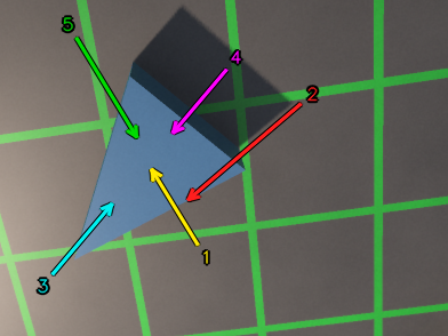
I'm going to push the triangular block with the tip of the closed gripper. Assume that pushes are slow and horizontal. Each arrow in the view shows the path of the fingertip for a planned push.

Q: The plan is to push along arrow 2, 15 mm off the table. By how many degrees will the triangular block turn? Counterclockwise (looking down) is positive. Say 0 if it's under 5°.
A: -39
